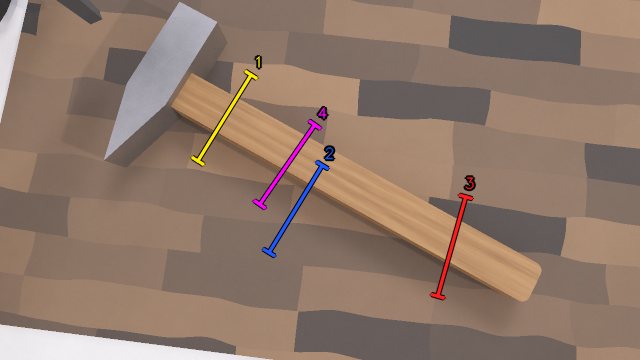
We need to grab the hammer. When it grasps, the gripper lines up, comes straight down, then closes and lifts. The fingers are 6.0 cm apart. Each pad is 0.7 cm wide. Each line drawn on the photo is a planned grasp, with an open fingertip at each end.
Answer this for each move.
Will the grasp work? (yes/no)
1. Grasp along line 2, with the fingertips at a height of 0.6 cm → no
